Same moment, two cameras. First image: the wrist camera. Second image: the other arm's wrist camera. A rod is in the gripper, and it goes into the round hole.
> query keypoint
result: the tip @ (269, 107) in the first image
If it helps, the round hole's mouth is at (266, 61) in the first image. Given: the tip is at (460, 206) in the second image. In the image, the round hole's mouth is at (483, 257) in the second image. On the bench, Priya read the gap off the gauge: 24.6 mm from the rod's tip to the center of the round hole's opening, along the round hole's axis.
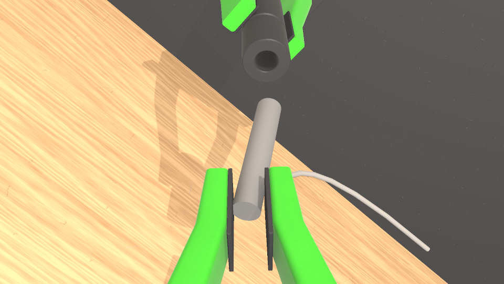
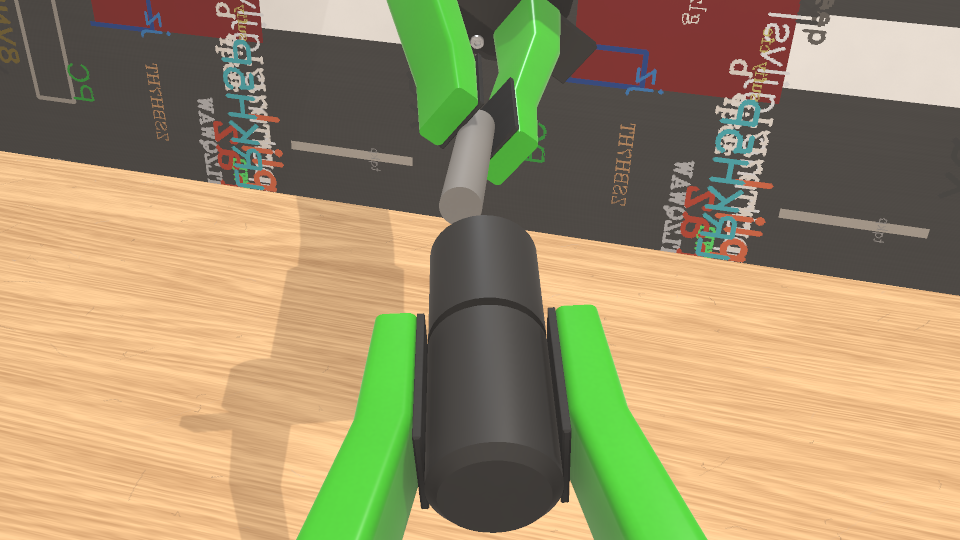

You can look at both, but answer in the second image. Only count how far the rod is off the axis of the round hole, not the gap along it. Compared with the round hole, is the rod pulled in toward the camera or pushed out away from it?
Pushed out
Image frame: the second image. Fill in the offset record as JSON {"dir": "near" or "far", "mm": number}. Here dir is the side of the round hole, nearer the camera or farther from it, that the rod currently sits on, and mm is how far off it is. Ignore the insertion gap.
{"dir": "far", "mm": 5.2}
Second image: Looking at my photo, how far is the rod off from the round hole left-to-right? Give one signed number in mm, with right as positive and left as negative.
-4.4 mm
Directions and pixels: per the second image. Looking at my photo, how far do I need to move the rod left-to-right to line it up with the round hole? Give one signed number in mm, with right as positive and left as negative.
+4.4 mm
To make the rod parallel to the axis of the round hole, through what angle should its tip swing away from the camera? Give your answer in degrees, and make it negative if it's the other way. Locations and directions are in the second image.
+11
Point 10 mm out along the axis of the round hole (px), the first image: (267, 73)
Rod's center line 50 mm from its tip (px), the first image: (247, 205)
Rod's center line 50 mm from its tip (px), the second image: (476, 129)
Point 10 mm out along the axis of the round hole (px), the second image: (482, 226)
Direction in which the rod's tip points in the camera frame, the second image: [-0.07, 0.47, -0.88]
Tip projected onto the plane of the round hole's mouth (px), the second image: (461, 278)
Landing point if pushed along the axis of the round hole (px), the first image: (266, 75)
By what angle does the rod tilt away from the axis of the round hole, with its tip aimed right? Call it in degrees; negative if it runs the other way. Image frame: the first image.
+11
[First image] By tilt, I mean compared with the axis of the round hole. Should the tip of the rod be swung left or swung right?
It should be swung left.
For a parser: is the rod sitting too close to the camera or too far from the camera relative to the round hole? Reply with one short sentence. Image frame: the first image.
It is too far from the camera.
